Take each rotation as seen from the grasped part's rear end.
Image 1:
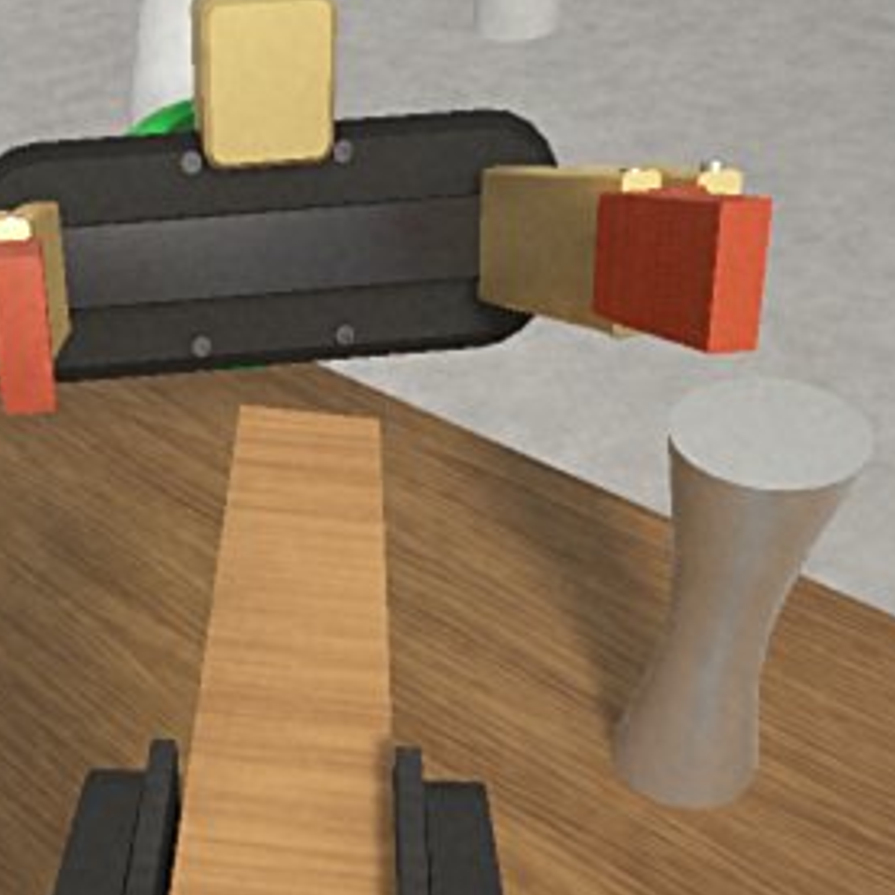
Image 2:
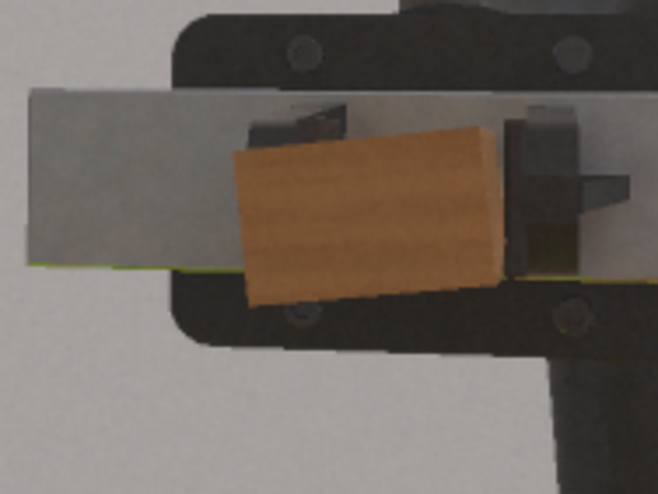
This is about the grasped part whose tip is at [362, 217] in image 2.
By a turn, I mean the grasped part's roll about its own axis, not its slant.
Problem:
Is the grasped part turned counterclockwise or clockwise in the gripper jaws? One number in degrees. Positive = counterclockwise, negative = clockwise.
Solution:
-7
